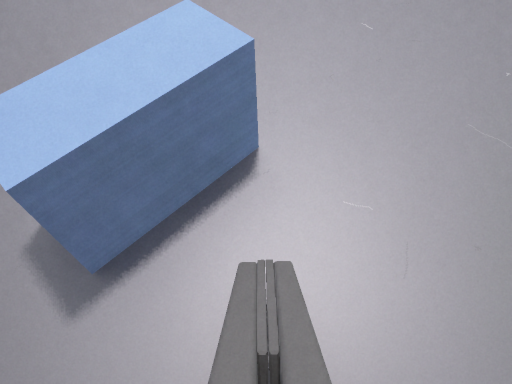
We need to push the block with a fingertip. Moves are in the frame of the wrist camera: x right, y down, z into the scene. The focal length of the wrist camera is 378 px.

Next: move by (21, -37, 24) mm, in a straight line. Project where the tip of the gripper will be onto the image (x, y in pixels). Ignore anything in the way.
(323, 154)

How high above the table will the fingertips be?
13 mm

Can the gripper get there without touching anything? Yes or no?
Yes

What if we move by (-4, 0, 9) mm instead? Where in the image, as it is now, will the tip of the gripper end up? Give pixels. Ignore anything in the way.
(251, 270)
